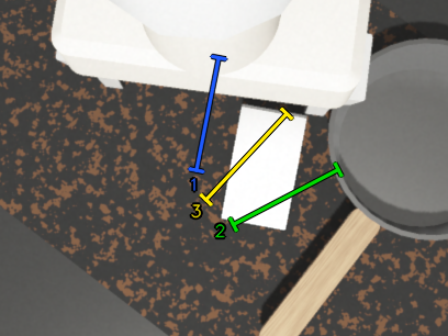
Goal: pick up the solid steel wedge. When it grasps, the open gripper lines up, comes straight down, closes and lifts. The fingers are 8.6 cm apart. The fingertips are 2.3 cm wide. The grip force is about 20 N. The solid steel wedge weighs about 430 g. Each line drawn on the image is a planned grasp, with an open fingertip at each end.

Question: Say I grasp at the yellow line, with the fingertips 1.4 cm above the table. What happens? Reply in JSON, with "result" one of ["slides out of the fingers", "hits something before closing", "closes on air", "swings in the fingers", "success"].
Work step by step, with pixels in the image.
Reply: Open fingertips: (206, 199) and (286, 113)
Way in: a finger hits the solid steel wedge at (291, 113).
Answer: {"result": "hits something before closing"}
